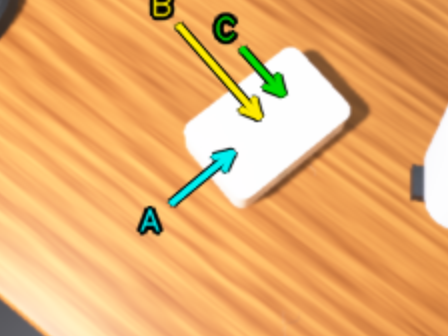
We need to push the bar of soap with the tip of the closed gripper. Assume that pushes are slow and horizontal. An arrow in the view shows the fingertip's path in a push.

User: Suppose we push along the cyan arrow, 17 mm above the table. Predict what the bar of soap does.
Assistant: It slides along with almost no turn.
